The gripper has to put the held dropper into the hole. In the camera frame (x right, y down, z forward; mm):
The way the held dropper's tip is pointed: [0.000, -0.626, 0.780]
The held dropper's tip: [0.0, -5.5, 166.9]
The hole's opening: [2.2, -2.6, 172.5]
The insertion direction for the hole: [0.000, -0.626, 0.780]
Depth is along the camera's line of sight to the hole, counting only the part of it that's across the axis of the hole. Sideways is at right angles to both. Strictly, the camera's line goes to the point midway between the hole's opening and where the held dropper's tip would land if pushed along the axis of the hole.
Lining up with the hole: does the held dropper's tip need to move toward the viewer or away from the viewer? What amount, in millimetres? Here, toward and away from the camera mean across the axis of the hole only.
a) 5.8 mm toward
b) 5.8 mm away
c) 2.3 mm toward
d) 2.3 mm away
b

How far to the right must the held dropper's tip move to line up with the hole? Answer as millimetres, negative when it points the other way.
2.1

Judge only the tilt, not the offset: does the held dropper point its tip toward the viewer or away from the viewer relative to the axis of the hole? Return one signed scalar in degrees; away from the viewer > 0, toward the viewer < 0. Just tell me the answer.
0
